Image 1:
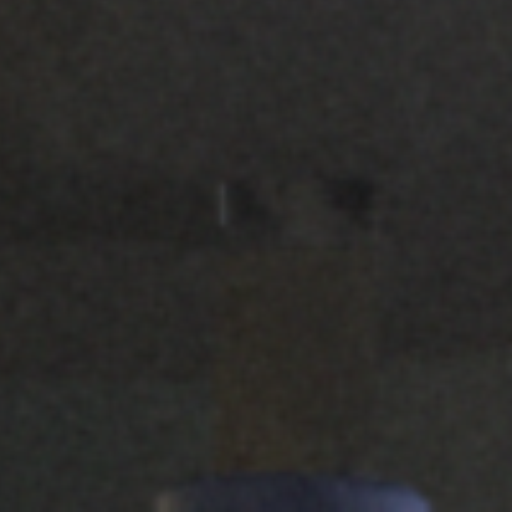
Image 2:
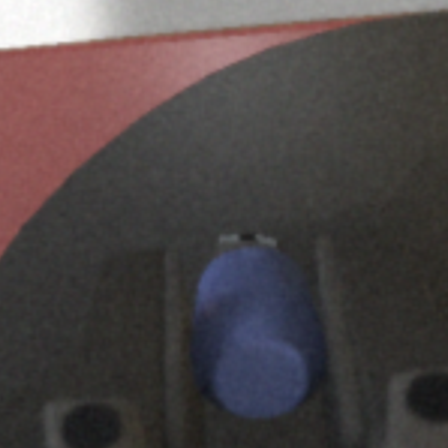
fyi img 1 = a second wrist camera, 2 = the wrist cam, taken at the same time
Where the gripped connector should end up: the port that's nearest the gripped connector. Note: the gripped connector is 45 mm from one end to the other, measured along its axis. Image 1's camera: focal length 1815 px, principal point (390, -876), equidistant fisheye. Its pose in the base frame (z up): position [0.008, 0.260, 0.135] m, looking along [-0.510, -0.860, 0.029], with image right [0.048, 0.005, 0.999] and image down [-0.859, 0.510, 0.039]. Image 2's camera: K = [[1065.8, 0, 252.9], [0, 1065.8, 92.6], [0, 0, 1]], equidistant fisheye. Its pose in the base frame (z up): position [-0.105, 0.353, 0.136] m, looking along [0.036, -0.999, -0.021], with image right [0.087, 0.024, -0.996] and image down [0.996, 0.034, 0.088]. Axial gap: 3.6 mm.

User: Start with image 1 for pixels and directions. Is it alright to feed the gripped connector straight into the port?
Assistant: Yes. It's lined up and straight, so guide it straight in.
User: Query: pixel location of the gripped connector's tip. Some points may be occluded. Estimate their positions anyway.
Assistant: (298, 276)
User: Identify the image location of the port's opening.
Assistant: (300, 213)
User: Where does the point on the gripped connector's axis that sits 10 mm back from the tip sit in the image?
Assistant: (294, 462)
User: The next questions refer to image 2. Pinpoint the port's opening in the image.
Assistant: (250, 266)
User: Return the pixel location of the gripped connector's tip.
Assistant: (251, 271)
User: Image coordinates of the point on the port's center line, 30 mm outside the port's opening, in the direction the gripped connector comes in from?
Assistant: (256, 325)
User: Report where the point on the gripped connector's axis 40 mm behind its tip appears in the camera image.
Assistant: (259, 363)
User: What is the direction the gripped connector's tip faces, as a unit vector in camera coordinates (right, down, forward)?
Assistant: [-0.02, -0.03, 1.00]
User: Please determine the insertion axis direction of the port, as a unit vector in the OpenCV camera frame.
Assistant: [-0.02, -0.03, 1.00]
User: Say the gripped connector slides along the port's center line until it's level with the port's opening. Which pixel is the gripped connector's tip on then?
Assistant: (250, 266)
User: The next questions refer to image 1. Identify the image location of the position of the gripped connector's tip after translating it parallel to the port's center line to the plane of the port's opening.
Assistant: (299, 213)
